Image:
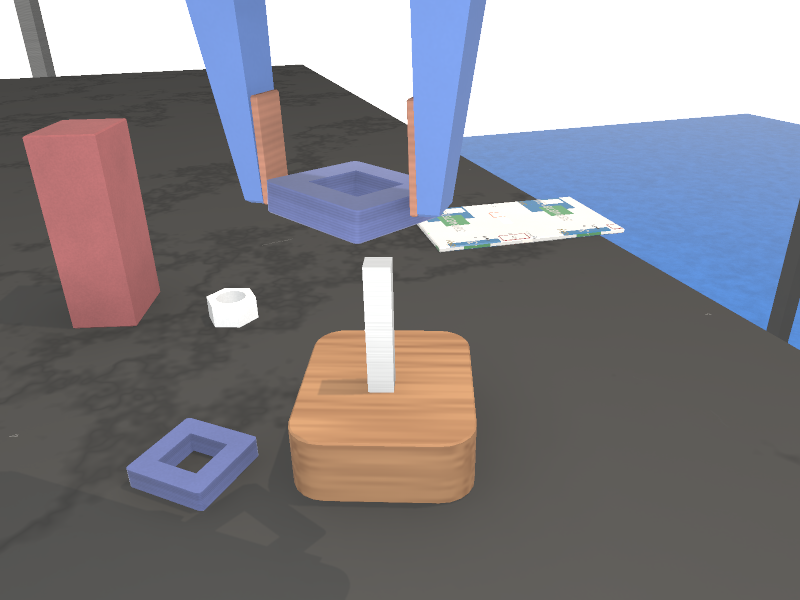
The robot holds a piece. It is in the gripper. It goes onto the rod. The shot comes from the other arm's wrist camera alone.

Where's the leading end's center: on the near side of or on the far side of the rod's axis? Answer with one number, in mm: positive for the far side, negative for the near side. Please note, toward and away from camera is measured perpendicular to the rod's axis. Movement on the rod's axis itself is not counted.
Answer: -34.4

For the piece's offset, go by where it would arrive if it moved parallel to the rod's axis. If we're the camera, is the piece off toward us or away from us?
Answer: toward us

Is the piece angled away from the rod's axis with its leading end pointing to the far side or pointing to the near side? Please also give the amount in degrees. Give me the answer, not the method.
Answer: 1 degree to the far side

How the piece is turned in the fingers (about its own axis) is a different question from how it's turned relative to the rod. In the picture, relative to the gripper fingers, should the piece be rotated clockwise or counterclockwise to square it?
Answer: It should be rotated counterclockwise.

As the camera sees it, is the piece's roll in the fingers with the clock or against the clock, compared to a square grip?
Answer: with the clock

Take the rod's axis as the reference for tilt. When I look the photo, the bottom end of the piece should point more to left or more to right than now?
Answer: right

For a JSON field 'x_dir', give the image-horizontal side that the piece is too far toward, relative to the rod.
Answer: left

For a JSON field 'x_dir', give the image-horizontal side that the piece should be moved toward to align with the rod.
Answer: right

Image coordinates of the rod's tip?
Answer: (377, 261)

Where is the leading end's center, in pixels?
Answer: (356, 213)

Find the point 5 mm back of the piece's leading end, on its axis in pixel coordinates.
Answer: (356, 190)

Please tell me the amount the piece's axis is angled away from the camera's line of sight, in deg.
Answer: 72

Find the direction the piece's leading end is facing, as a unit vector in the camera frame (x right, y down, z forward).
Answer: [-0.05, 0.90, 0.43]

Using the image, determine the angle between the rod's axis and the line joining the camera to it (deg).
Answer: 68

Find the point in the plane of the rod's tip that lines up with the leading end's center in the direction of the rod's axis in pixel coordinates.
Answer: (361, 318)
